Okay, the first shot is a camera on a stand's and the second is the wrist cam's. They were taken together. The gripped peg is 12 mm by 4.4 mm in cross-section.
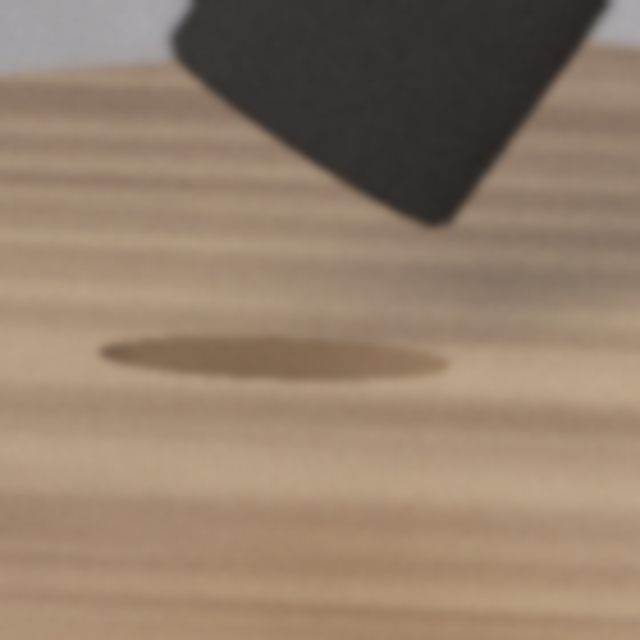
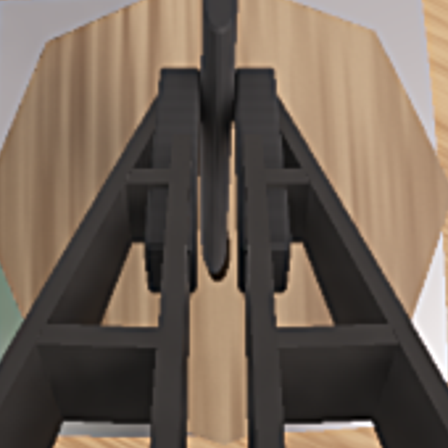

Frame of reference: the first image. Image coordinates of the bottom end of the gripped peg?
(303, 139)
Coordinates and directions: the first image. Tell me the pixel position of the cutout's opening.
(273, 358)
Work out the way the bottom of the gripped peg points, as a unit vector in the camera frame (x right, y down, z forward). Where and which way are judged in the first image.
[-0.49, 0.70, 0.51]
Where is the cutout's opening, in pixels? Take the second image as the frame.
(216, 247)
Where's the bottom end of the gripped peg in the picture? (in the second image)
(213, 243)
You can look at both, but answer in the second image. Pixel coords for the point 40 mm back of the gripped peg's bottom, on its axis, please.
(217, 71)
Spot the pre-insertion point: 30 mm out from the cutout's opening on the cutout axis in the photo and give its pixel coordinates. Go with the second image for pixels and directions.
(216, 245)
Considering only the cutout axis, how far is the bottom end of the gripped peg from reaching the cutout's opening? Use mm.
7.9 mm
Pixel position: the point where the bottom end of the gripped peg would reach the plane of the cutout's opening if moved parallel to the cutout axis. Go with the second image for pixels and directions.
(214, 244)
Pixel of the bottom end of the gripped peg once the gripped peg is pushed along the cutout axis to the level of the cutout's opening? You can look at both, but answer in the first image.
(292, 354)
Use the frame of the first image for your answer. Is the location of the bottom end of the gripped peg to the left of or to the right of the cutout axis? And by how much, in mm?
right, 0.7 mm
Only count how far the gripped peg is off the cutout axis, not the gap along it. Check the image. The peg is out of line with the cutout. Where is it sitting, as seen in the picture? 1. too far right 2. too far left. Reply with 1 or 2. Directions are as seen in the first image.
1
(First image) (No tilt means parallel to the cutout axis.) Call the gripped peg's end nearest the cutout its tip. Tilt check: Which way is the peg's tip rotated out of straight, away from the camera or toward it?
The tip is rotated 3.8° away from the camera.
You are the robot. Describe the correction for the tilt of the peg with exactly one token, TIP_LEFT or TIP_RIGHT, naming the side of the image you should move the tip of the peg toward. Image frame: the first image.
TIP_RIGHT
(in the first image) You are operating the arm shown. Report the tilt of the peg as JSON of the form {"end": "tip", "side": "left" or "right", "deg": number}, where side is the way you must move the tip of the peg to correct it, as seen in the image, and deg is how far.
{"end": "tip", "side": "right", "deg": 31.8}
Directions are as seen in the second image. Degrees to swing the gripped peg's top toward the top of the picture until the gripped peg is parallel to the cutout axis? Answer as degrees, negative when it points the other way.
-32.0
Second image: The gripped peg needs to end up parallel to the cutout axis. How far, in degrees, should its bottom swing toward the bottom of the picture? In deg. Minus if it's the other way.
-32.0
